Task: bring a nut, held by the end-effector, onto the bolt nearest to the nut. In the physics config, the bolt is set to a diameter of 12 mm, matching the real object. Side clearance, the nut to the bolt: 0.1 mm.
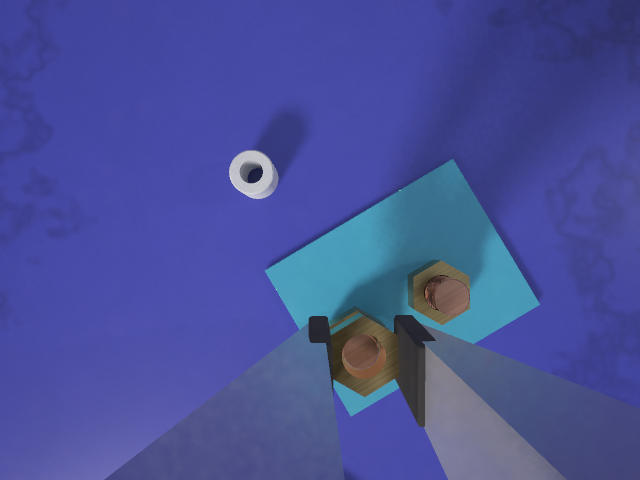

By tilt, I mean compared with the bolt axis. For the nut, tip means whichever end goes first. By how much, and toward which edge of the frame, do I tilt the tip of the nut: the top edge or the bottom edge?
4° toward the top edge
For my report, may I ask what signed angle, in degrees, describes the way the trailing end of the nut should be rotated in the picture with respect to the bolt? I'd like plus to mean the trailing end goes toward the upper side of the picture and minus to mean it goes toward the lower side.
-4°
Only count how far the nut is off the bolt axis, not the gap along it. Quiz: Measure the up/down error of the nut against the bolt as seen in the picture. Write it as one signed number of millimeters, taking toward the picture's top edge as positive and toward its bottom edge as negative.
+2.2 mm
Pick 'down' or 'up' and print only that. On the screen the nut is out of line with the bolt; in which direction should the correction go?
down
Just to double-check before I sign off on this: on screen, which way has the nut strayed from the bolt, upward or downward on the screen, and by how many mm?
Upward, 2.2 mm
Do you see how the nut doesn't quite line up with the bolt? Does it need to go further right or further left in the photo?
It needs to go further right.
